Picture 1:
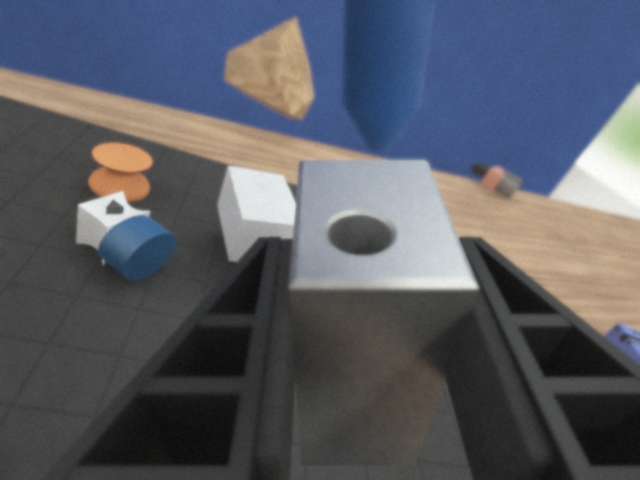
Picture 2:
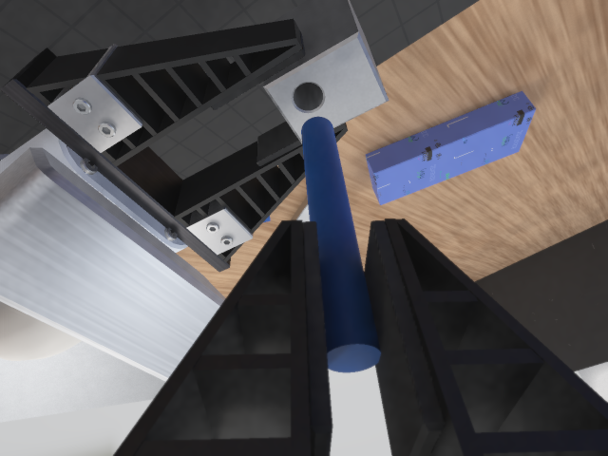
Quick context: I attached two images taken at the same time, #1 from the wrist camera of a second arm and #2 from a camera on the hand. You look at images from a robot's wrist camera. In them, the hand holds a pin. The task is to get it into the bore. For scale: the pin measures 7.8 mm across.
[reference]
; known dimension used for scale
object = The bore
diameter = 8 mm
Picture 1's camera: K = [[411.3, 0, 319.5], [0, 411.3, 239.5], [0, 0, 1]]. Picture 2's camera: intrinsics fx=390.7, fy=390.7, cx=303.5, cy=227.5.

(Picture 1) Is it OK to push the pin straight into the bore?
No. Move the pin 0.0011 m to the left and 0.0011 m toward the viewer. Then push it straight in.
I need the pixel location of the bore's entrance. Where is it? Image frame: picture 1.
(360, 231)
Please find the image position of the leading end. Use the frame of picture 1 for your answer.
(377, 145)
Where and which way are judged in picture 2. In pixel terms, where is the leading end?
(315, 121)
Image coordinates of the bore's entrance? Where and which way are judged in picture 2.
(308, 97)
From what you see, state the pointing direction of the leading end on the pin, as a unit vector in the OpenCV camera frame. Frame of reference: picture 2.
[-0.05, -0.69, 0.72]
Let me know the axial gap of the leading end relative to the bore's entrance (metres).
0.0110 m
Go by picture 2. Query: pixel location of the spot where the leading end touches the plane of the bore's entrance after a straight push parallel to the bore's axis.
(313, 100)
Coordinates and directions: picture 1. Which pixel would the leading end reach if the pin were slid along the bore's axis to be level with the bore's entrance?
(369, 226)
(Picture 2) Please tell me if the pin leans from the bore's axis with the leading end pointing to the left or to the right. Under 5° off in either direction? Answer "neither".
neither
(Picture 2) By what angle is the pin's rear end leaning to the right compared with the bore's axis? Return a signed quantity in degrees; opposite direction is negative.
+2
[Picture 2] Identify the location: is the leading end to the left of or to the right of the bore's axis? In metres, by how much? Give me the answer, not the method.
right, 0.0014 m
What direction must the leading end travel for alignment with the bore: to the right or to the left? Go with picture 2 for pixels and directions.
left
